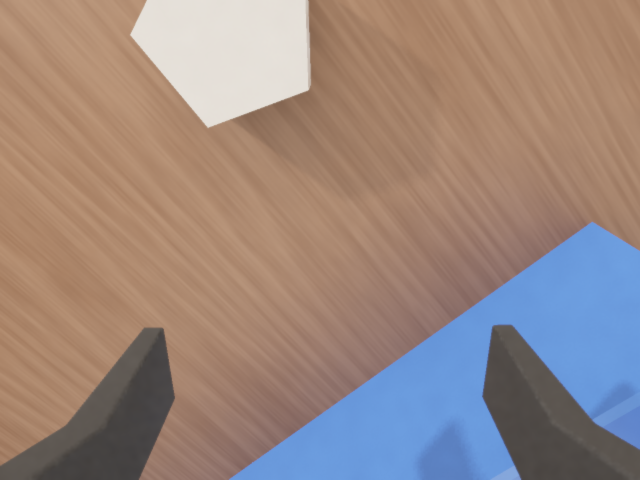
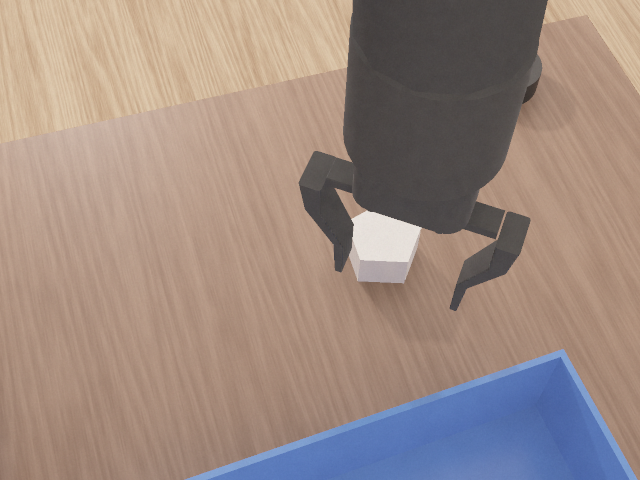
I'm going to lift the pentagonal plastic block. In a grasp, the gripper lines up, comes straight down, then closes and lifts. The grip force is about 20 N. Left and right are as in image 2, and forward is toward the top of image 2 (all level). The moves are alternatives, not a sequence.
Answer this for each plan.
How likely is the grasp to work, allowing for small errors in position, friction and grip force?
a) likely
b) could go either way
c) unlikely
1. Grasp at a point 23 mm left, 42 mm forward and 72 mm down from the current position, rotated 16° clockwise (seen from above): c
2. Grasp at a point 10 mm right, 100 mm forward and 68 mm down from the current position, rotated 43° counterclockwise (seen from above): c
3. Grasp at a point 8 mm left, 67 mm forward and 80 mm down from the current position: a
